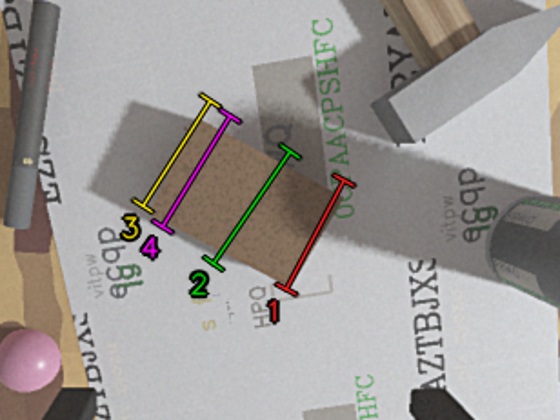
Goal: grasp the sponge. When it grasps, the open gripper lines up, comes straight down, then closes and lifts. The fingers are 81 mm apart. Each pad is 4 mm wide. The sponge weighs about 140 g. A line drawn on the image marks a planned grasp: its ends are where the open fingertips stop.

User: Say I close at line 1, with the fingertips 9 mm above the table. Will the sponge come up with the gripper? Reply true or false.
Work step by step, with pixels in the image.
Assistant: Open fingertips: (286, 289) and (343, 180)
Way in: clear.
The fingers overlap it by 19 mm from their tips.
They only catch its edge, so the first finger pushes it aside.
Answer: false
